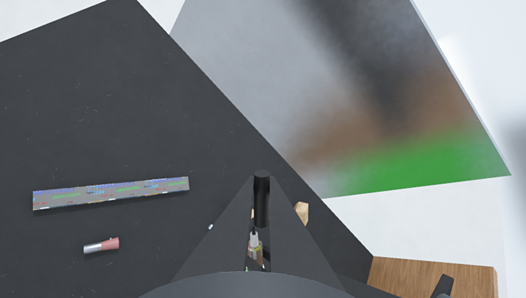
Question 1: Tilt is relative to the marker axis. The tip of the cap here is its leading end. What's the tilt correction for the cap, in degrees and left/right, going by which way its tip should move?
2° right

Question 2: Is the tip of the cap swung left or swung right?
It's swung left.

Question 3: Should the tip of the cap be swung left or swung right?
It should be swung right.

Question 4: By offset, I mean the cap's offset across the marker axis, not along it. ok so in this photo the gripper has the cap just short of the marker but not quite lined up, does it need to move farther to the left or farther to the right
farther to the left

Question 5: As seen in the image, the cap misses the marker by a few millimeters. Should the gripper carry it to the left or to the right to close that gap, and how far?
To the left, 5.5 mm

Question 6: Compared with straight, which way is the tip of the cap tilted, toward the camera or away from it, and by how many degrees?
Toward the camera, 2°

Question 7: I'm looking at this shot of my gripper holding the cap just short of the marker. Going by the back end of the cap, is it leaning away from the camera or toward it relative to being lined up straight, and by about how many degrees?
Away from the camera, 2°

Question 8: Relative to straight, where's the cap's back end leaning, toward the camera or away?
It's leaning away from the camera.

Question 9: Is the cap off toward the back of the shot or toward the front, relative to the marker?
Toward the front

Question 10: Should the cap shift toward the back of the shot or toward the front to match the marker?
Toward the back

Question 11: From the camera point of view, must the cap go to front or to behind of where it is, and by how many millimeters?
To behind, 2.6 mm
